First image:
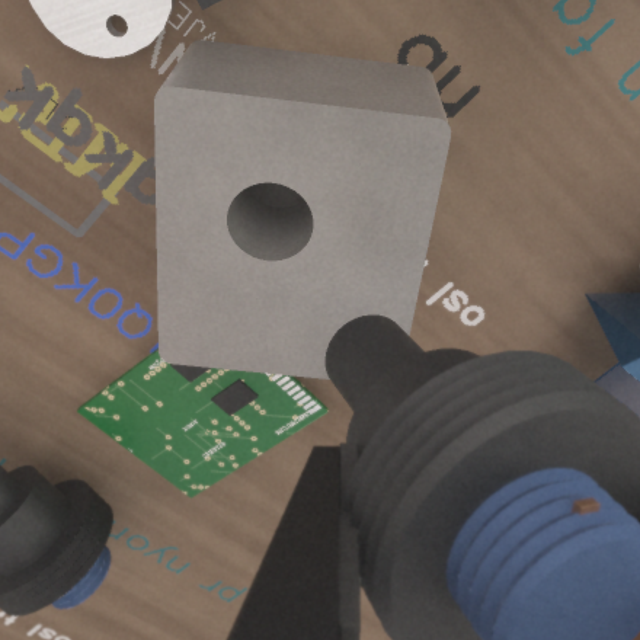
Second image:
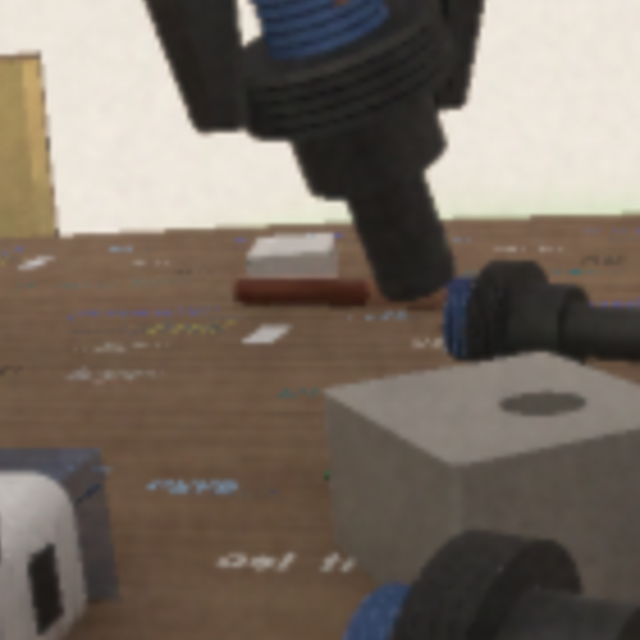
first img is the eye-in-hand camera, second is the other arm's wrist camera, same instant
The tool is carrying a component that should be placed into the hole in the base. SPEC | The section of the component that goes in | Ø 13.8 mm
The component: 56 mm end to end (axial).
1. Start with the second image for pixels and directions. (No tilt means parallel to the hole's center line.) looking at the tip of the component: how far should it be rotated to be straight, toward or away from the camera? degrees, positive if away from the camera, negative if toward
-18°
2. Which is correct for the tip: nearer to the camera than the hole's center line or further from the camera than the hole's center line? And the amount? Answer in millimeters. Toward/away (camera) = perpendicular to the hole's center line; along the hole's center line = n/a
0.6 mm further
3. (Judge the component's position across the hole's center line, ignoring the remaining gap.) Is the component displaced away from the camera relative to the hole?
Yes
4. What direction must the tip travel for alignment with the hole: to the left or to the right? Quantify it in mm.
20.1 mm right
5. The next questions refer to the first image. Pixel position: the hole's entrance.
[270, 223]
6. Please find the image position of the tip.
[364, 352]
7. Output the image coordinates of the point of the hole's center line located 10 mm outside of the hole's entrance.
[265, 250]
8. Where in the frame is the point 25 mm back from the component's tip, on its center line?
[437, 438]
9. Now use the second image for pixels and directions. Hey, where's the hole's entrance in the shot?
[543, 403]
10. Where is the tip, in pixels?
[418, 280]
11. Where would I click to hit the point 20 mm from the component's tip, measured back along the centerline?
[381, 176]
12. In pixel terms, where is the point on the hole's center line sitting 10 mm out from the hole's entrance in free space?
[541, 346]
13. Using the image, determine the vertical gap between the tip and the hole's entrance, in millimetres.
22.1
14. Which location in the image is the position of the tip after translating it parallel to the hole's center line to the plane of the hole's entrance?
[425, 407]
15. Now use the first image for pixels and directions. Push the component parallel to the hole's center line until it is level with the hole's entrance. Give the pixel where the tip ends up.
[361, 281]
